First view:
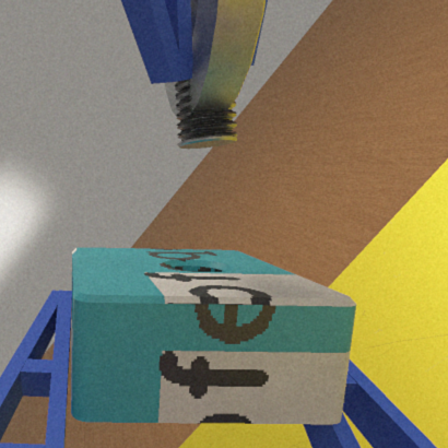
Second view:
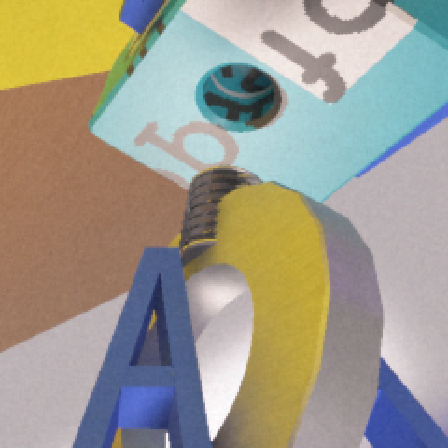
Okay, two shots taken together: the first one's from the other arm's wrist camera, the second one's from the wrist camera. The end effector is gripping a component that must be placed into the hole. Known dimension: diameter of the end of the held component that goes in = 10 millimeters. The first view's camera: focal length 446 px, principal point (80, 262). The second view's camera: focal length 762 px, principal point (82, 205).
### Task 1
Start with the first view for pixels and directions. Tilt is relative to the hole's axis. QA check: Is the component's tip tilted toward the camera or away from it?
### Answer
The tip is tilted 1.9° toward the camera.
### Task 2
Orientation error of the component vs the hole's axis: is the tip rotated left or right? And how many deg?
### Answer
Right, 6.4°
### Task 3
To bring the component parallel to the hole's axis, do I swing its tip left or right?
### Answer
Left
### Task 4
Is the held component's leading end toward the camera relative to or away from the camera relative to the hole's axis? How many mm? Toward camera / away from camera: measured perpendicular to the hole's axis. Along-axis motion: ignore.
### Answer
Toward, 2 mm
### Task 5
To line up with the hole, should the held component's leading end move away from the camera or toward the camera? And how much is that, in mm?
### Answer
Away, 2 mm
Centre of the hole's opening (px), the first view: (197, 265)
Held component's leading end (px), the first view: (207, 144)
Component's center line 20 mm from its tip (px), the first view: (201, 19)
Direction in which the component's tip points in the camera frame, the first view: [0.08, 0.99, 0.11]
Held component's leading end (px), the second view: (228, 190)
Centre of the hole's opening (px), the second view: (237, 98)
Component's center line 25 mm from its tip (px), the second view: (206, 370)
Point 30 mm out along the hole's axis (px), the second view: (205, 249)
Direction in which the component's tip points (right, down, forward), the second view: [0.21, -0.77, 0.61]
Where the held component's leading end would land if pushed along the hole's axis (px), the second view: (247, 90)
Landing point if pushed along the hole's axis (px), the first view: (198, 267)
